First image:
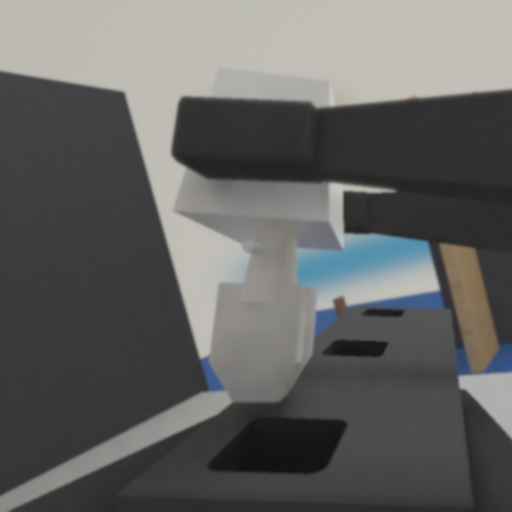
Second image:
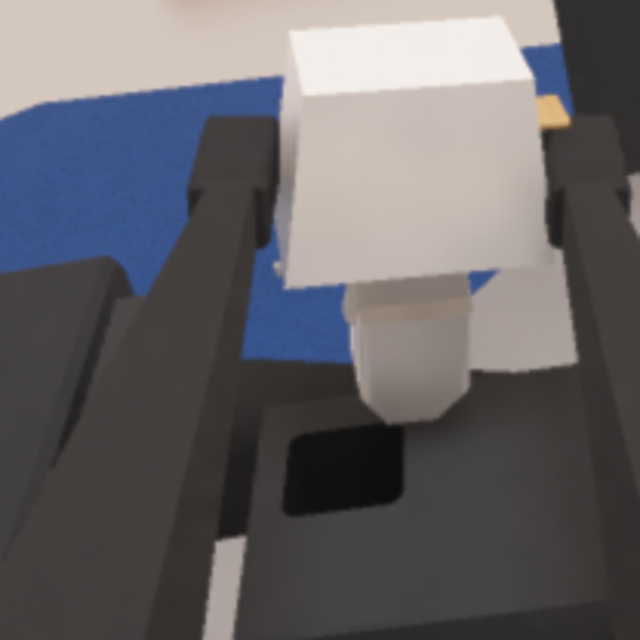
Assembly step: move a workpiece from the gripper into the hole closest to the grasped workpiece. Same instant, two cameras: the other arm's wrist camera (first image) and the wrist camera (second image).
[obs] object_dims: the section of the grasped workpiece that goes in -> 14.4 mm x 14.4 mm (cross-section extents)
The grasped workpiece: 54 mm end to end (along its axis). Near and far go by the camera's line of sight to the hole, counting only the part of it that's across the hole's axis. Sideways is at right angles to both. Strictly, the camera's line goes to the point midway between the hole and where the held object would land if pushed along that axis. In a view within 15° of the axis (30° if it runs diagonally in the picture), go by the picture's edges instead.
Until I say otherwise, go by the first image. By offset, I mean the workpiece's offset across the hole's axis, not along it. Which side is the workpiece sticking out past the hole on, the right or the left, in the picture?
left
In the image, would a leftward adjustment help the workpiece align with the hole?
No
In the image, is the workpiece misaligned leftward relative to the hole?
Yes
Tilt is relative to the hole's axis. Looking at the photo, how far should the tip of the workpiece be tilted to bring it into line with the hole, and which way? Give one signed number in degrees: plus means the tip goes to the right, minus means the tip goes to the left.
4°
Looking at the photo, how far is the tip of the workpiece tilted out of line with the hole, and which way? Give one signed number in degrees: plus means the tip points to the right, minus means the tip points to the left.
-4°
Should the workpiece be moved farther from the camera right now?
No
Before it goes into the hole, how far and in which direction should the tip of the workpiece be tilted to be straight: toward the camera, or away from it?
10° away from the camera
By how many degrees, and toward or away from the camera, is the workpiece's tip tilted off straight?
10 degrees, toward the camera.
